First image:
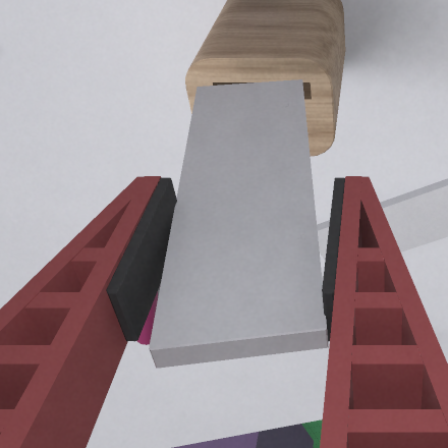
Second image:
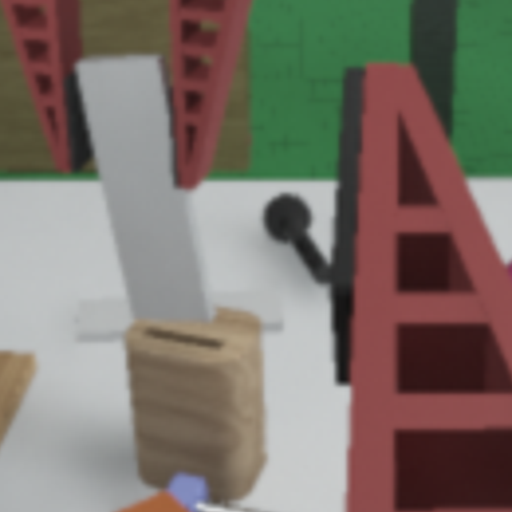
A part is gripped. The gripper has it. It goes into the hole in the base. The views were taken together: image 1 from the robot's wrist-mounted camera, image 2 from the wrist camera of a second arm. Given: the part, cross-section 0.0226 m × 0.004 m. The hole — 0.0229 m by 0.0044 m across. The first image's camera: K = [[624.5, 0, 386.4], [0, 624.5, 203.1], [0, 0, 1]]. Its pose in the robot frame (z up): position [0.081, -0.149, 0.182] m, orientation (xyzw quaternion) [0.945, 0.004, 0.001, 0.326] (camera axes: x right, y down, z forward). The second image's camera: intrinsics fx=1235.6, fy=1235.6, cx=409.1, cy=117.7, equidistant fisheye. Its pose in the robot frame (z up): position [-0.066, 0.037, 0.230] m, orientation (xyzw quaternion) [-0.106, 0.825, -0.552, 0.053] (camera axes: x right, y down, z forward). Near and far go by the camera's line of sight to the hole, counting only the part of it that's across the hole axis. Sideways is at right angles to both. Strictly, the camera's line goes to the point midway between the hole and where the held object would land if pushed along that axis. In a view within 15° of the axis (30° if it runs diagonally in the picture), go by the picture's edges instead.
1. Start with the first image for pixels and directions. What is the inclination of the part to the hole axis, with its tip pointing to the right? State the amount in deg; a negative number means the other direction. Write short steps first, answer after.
Tip at (251, 90)
50 mm back along its center line: (245, 241)
If it were straight, that would be at (196, 242)
The difference has a component of 45.6 px to the right
At about 6.56 px/mm, that's 45.6 / 6.56 = 7.0 mm
Its rear end leans asin(7.0 / 50) = 8° that way, so its tip points to the left
Final answer: -8

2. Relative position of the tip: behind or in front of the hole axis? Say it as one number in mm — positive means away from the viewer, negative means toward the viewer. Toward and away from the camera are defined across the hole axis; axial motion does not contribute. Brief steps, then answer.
The first image: tip at (251, 90), hole at (262, 91)
The second image: tip at (174, 317), hole at (183, 338)
Let g be the gap along the axis, d the offset away from the first image's camera, and s the offset to the right in the first image
s ≈ -2.3 mm
In the first image it looks 0.8 mm out along the axis: 0.5 g + 0.87 d + 0.01 s = 0.8
In the second image it looks 5.7 mm out along the axis: 0.84 g + 0.36 d + 0.4 s = 5.7
Solving: g = 9.9 mm, d = -4.8 mm
Final answer: -4.8

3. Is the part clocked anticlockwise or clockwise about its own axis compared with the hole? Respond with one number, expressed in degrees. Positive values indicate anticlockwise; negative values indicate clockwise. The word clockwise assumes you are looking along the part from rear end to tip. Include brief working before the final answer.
Across its tip, its midline runs from (198, 94) to (303, 87)
Matched to the hole, that would run from (198, 94) to (303, 87)
So it's rolled about 0°
Final answer: 0
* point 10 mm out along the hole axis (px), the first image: (255, 112)
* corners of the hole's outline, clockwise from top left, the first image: (212, 82), (310, 82), (311, 99), (215, 99)
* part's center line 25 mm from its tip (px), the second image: (155, 231)
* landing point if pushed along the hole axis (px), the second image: (176, 348)
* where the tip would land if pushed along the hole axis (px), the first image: (258, 70)
